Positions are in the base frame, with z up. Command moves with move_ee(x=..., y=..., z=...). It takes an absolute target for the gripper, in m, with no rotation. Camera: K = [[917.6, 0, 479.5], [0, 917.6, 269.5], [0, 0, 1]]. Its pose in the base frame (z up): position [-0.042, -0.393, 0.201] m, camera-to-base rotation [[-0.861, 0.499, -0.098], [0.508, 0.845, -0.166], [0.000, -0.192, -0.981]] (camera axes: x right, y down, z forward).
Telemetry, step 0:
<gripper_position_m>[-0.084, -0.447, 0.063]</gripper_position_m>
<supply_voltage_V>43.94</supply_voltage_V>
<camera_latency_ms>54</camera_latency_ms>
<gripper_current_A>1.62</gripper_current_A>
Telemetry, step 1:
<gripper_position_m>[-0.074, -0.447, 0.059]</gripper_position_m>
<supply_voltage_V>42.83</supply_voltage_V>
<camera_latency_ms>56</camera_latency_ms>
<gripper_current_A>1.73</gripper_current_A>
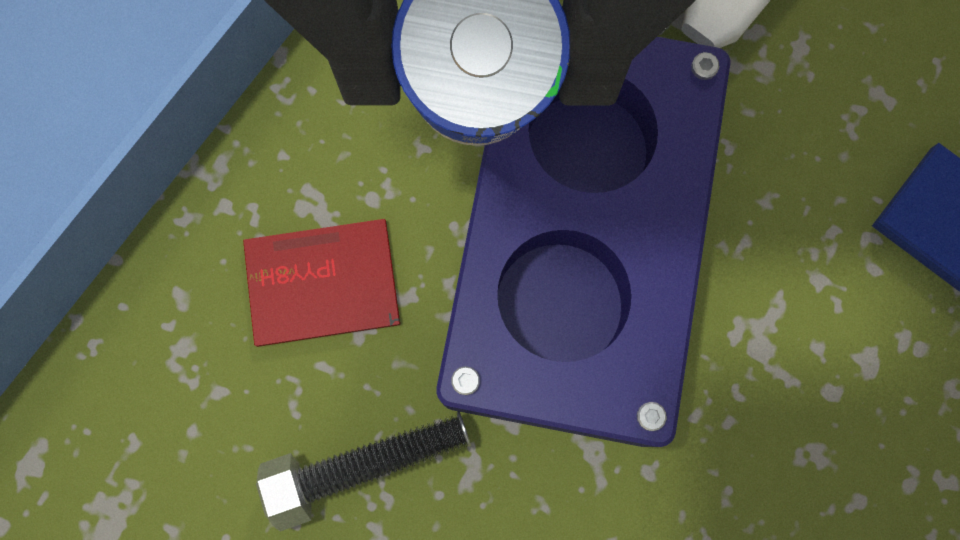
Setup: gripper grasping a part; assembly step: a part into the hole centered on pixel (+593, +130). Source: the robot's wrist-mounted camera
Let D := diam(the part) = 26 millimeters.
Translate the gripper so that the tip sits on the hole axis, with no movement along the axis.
move_ee(x=-0.092, y=-0.429, z=0.059)

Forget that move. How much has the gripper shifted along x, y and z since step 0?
[0.010, 0.000, -0.004]

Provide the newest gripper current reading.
1.73 A

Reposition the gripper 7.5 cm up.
move_ee(x=-0.074, y=-0.447, z=0.134)
